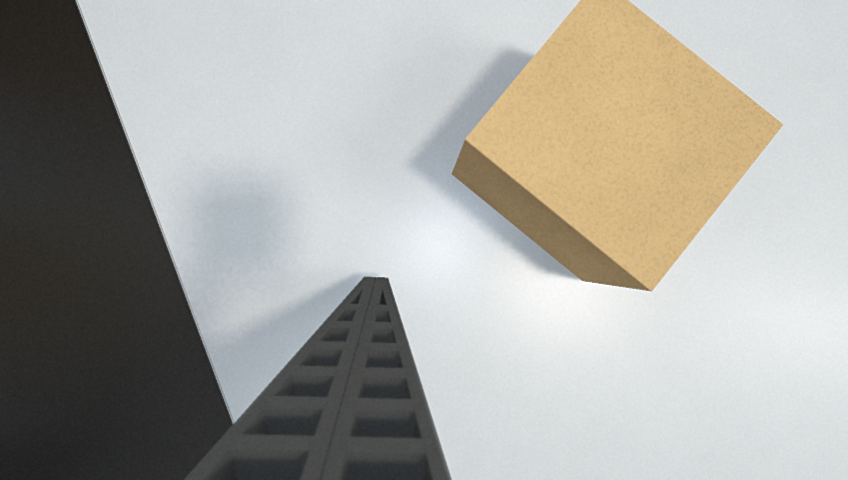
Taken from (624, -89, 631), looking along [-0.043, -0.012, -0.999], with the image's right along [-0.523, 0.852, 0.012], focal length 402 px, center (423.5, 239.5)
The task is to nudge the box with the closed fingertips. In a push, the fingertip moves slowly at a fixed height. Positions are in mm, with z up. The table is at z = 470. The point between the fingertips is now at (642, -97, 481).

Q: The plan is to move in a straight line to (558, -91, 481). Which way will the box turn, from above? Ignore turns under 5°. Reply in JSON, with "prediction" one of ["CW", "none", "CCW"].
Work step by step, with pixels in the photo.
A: The push goes from (376, 287) to (506, 109).
In the photo, it goes mostly up.
The center of mass is at (589, 153). Projected to the push's height, it's at (575, 162).
The push's line passes left of the center of mass.
Pushing up, left of the center of mass, turns it clockwise.
Answer: {"prediction": "CW"}

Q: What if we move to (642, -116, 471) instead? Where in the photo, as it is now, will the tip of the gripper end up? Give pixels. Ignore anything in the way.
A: (338, 260)

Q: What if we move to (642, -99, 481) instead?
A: (372, 284)
